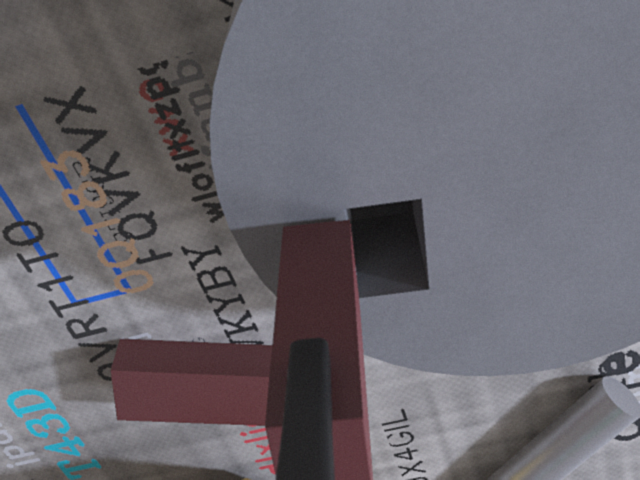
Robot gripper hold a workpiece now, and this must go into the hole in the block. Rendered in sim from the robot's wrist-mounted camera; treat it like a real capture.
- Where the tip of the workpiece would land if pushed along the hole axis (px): [322, 260]
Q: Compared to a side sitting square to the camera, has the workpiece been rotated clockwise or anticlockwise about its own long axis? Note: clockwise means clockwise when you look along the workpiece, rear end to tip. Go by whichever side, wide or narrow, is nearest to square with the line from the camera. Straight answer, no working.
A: Anticlockwise
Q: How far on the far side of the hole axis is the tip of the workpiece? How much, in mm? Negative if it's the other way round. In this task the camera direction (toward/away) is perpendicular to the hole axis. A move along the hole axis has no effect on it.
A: 1
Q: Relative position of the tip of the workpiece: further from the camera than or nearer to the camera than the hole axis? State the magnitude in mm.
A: Further, 1 mm
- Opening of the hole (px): [388, 250]
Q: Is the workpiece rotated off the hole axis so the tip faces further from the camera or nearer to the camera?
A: Further
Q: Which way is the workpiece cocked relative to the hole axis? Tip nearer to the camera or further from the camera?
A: Further
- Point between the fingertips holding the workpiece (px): [321, 413]
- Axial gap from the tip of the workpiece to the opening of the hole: 2 mm
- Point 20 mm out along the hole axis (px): [401, 337]
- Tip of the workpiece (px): [322, 268]
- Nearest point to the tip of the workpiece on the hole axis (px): [389, 258]
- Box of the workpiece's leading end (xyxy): [283, 219, 360, 313]
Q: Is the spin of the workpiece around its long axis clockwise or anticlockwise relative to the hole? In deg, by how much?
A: Clockwise, 2°
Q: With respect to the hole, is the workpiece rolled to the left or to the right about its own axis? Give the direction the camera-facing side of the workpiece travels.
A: Right
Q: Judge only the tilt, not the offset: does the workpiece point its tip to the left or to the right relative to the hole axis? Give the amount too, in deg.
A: 0°
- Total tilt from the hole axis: 6°
